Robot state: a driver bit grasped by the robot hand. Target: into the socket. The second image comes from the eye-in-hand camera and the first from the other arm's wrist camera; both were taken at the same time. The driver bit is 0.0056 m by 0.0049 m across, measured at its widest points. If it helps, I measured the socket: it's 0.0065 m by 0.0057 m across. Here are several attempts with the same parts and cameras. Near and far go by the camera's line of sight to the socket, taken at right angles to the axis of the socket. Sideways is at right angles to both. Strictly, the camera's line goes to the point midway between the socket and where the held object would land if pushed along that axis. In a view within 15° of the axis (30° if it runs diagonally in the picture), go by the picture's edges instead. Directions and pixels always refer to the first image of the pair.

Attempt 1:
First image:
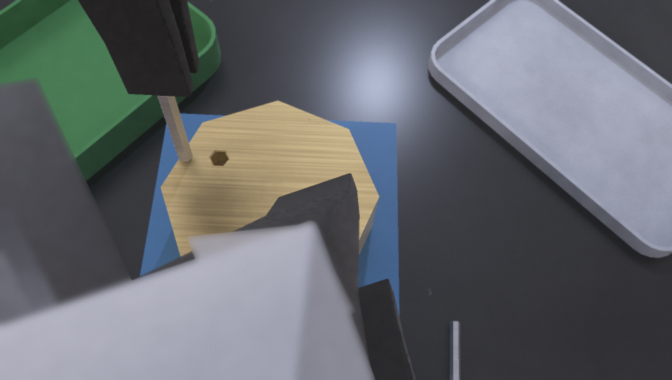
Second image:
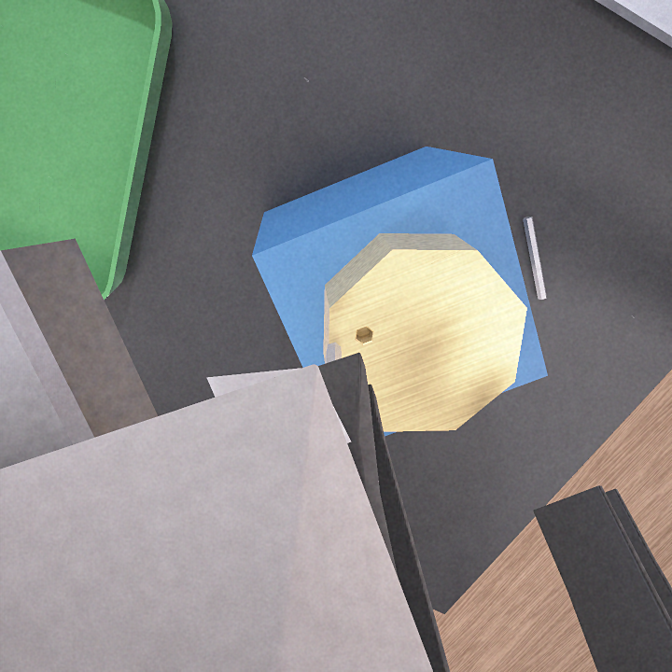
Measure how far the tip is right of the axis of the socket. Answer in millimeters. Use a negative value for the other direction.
-11
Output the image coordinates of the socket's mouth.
[219, 157]
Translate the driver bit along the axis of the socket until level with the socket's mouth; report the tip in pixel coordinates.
[185, 157]

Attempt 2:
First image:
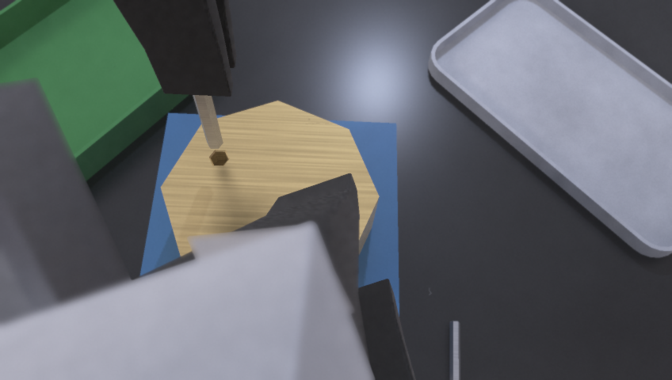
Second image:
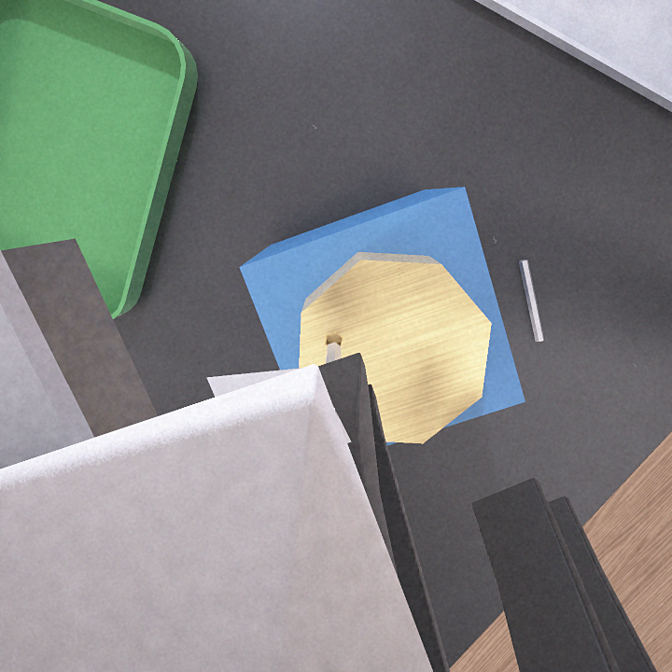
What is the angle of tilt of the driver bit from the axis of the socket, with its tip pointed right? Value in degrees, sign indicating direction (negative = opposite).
0
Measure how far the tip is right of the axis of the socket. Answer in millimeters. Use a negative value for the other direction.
0
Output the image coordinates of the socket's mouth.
[219, 157]
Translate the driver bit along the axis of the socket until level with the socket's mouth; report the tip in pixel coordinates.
[219, 157]

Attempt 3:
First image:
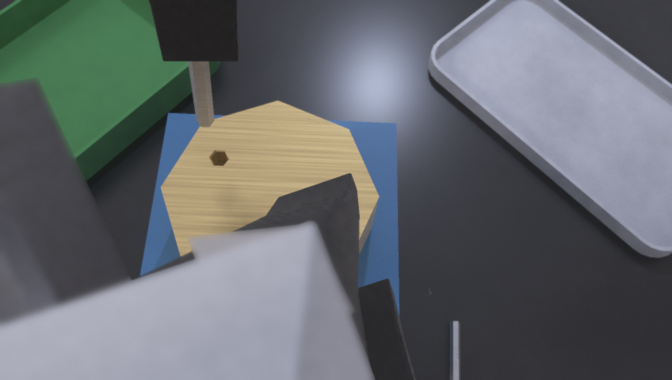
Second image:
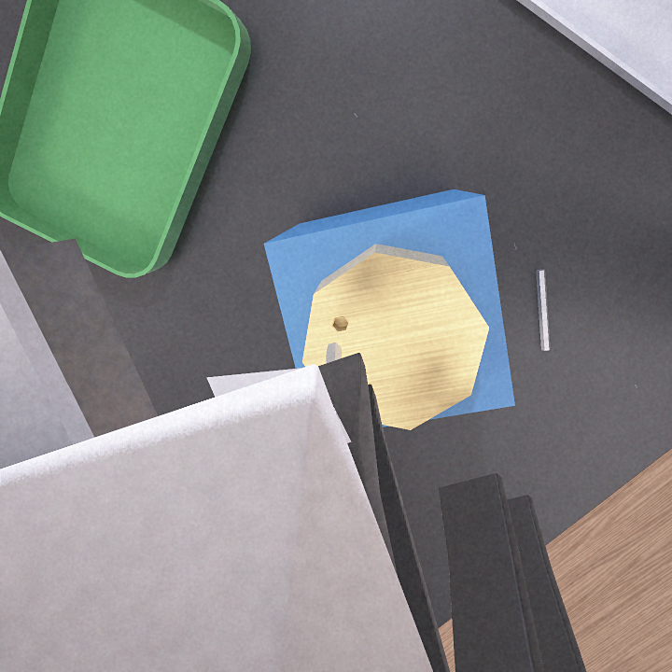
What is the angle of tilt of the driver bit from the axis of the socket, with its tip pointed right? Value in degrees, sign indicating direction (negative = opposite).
-5
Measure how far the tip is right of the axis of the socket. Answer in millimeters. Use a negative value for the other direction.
-1
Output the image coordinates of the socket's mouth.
[219, 157]
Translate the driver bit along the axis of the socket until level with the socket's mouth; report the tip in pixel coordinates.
[217, 161]

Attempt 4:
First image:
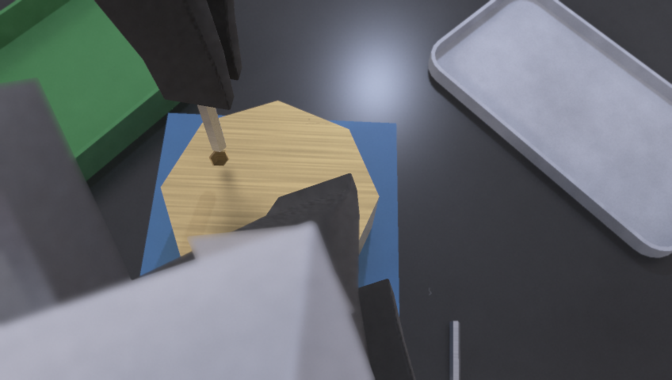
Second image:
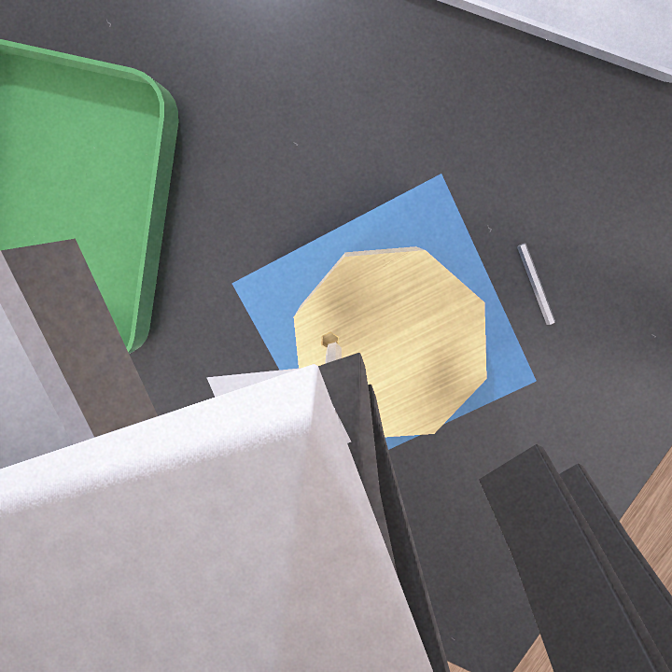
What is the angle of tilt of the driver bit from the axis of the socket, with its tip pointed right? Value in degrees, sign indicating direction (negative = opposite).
1
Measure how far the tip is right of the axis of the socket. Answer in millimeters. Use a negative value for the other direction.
1
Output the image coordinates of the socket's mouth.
[219, 157]
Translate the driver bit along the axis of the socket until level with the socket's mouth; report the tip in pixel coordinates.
[222, 160]
